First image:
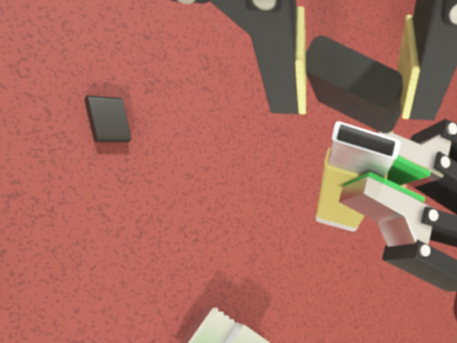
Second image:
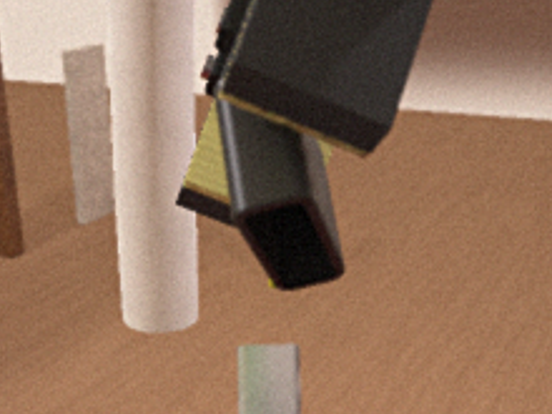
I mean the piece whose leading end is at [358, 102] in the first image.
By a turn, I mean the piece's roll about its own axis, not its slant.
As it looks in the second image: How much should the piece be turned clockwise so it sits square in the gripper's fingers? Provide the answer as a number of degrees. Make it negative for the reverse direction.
+27

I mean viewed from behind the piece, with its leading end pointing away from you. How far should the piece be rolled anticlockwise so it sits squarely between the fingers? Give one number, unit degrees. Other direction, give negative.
+27

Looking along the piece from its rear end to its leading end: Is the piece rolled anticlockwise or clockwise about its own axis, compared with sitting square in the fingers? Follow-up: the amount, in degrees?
Clockwise, 27°

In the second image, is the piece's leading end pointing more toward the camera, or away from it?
Toward

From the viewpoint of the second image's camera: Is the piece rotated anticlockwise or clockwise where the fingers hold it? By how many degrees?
Anticlockwise, 27°
